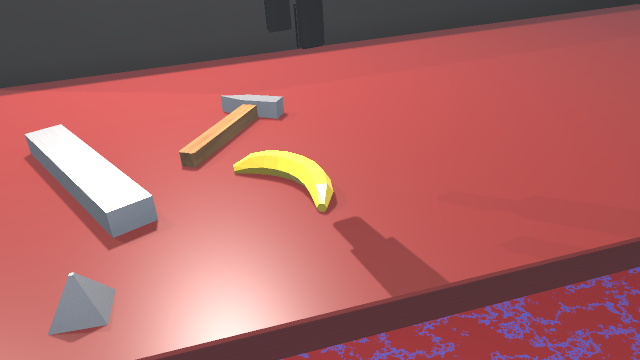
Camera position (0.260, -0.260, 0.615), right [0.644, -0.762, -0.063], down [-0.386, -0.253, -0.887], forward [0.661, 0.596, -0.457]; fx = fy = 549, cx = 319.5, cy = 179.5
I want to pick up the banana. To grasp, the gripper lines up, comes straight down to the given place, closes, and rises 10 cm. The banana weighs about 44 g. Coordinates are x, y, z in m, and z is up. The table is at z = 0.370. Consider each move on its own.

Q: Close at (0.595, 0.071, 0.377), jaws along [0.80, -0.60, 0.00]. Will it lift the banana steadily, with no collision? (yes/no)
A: yes

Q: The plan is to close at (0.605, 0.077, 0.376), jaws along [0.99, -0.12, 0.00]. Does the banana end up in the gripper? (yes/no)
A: yes
